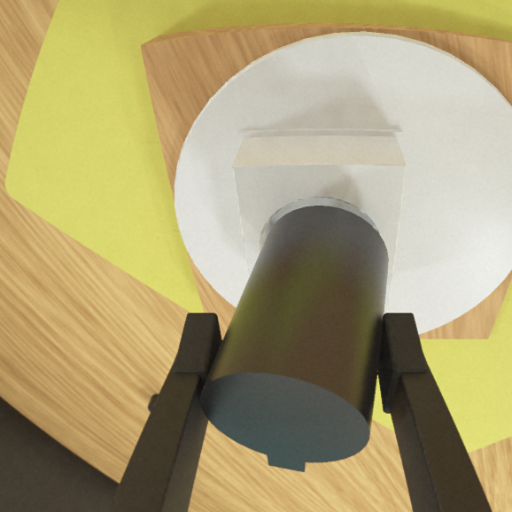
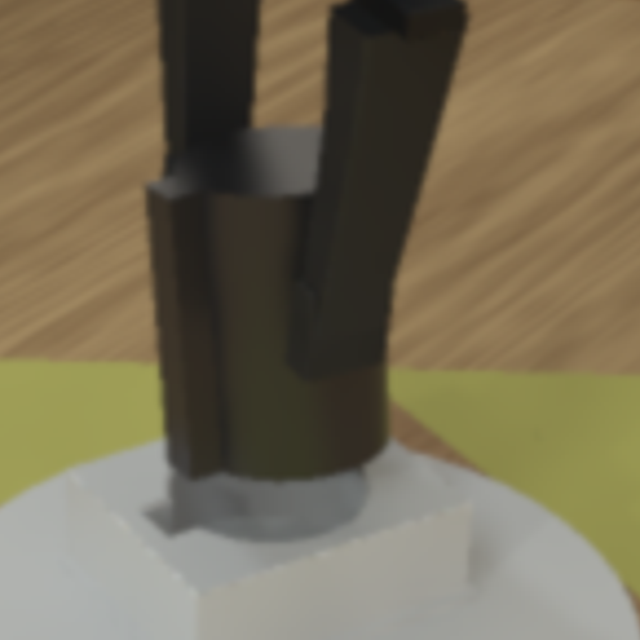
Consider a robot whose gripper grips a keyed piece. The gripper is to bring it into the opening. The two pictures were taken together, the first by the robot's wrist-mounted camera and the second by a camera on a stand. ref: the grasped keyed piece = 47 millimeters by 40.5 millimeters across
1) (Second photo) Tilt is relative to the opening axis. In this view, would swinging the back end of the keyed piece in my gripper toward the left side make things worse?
Yes

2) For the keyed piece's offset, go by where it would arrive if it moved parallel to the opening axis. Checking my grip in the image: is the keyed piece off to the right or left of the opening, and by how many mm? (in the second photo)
Right, 5.0 mm

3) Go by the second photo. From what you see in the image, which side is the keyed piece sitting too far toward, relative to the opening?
The right

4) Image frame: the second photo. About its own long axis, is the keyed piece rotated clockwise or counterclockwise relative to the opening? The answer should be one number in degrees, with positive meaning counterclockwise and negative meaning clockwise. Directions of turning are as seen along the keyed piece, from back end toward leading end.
-2

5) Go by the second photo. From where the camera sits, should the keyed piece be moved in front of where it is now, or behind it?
in front

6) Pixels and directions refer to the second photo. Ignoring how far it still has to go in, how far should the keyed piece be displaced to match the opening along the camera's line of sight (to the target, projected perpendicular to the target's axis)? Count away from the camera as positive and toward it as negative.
-0.8 mm

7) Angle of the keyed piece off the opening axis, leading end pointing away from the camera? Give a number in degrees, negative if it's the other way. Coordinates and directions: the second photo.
-7

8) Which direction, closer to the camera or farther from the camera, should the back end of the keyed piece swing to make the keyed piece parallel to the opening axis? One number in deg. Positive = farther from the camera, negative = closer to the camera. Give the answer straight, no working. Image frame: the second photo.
-7
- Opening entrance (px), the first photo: (320, 249)
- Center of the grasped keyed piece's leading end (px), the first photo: (325, 258)
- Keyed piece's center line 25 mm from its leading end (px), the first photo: (311, 314)
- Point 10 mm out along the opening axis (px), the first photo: (319, 267)
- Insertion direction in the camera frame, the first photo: [0.05, -0.73, 0.68]
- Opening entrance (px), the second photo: (267, 485)
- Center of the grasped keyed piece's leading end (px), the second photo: (292, 439)
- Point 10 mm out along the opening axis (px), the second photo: (268, 444)
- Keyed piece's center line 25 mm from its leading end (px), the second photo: (286, 327)
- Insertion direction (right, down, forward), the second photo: [0.02, 0.82, 0.57]
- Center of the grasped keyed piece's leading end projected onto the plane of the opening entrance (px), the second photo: (291, 483)
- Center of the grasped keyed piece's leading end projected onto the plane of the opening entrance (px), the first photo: (326, 238)
